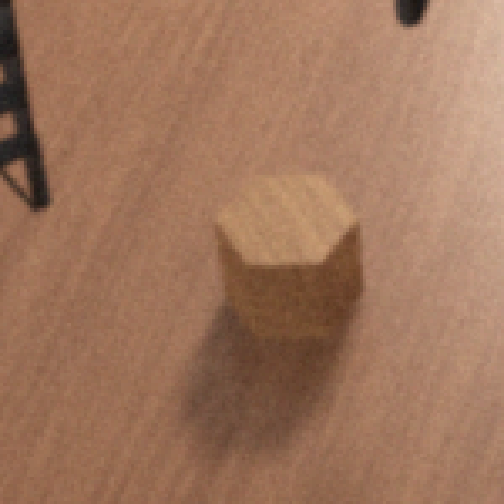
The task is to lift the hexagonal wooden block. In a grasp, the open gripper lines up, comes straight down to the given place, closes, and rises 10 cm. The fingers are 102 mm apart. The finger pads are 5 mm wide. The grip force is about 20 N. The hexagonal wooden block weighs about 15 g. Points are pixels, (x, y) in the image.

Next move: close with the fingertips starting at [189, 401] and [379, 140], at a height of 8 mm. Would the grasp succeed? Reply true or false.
true
